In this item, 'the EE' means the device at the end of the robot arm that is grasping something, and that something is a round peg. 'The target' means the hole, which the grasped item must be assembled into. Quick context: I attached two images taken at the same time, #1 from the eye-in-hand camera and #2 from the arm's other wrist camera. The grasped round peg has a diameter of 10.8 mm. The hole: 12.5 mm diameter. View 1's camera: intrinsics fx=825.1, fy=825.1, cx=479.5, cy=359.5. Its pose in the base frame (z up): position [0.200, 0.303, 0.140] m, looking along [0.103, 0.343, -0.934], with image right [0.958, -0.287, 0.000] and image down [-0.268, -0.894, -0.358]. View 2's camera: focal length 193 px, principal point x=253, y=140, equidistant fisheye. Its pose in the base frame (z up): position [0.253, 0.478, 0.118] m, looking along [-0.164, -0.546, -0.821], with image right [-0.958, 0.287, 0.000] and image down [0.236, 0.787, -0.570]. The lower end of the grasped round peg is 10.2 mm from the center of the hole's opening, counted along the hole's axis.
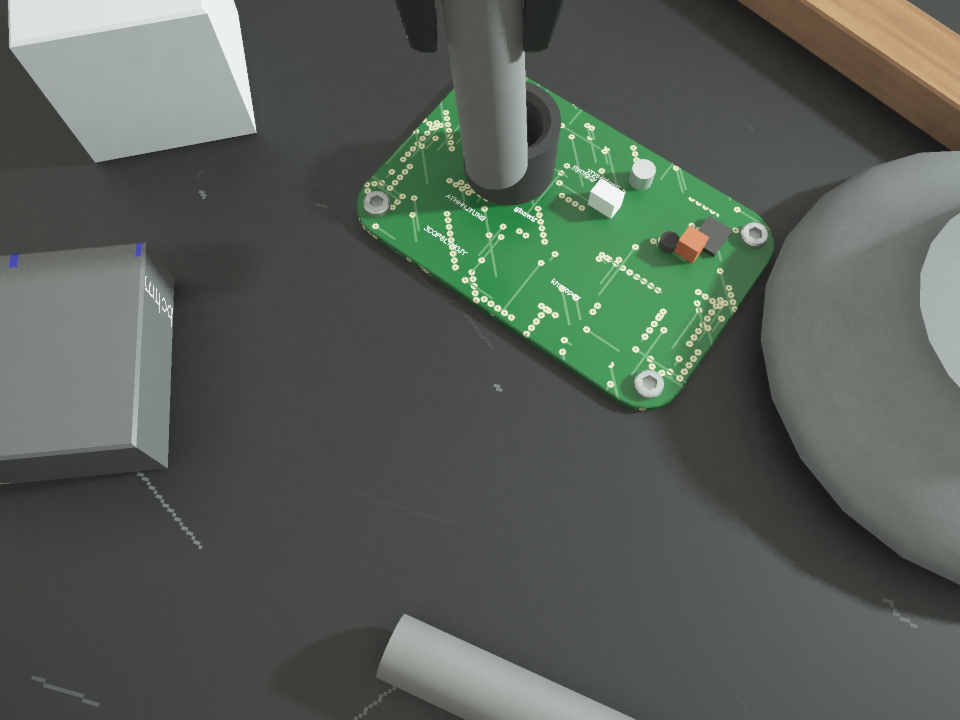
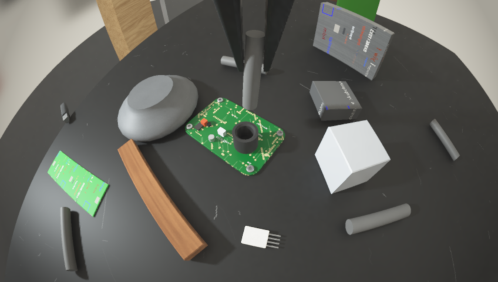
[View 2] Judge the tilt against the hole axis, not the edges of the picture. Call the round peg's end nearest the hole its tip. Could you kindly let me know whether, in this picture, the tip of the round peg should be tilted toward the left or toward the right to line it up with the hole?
The tip should be tilted toward the right.
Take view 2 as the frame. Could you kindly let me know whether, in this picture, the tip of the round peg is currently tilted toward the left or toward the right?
The tip is tilted toward the left.
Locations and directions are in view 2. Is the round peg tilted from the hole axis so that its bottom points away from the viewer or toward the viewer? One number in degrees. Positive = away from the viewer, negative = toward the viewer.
1
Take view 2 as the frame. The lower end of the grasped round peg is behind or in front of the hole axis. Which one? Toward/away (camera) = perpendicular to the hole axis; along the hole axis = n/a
Behind
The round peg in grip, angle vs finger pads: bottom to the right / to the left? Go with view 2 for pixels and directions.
Left
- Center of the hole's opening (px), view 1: x=511, y=119
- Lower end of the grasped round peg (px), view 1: x=496, y=163
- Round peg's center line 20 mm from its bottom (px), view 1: x=489, y=85
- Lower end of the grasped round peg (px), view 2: x=249, y=104
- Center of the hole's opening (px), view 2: x=245, y=131
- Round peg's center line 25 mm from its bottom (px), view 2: x=252, y=77
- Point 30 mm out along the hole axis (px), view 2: x=243, y=100
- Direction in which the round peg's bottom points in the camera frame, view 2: [-0.07, 0.56, 0.82]
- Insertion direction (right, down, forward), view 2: [0.00, 0.57, 0.82]
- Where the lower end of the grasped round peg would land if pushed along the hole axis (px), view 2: x=250, y=114
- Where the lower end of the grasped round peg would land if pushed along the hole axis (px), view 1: x=495, y=195
